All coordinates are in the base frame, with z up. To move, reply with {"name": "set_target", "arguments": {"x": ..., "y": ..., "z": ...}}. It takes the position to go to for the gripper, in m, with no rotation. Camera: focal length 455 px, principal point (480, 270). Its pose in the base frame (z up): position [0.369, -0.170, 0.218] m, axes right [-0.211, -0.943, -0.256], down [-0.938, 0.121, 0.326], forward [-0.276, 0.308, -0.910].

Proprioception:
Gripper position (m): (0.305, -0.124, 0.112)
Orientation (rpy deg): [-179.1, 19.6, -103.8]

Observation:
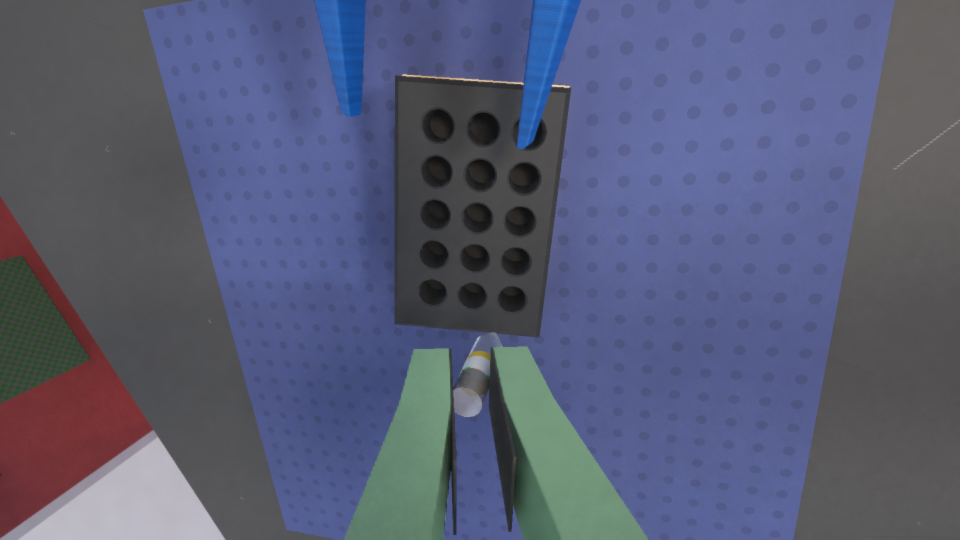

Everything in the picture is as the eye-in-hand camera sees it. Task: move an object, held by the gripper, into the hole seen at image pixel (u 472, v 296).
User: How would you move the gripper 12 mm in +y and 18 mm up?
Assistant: {"name": "set_target", "arguments": {"x": 0.305, "y": -0.112, "z": 0.130}}
